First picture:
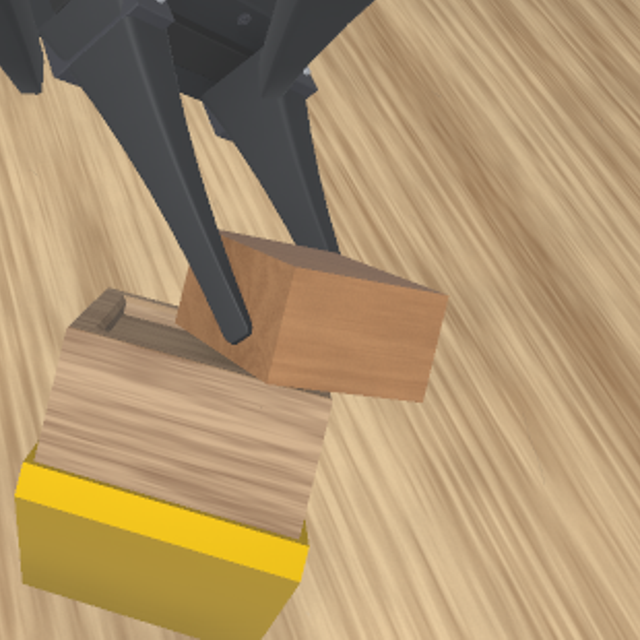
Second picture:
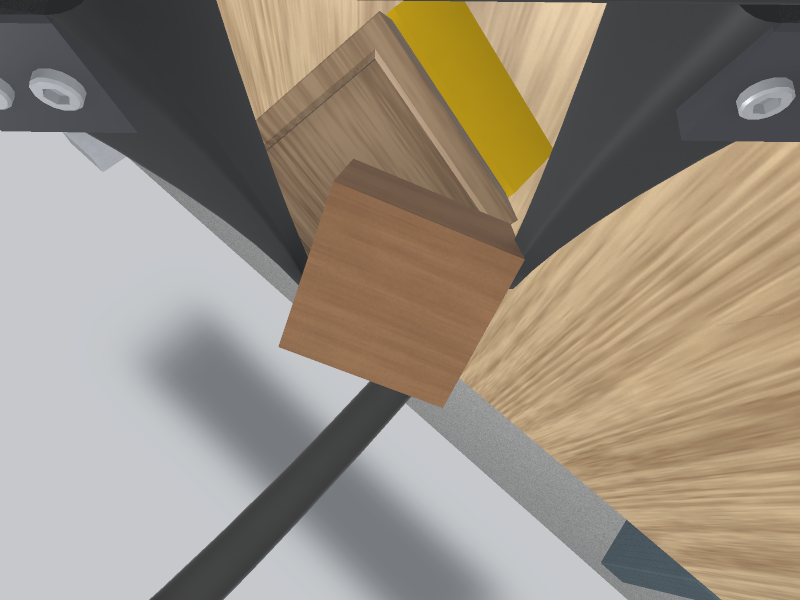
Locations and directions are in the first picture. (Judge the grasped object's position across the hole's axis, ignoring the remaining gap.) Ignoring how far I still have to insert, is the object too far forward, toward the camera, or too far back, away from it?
It's too far forward.
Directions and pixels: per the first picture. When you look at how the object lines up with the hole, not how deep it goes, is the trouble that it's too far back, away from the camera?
No
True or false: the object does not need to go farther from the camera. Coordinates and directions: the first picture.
False
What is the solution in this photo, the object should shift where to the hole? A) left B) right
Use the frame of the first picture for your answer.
A
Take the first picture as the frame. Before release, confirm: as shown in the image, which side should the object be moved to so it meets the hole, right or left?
Left
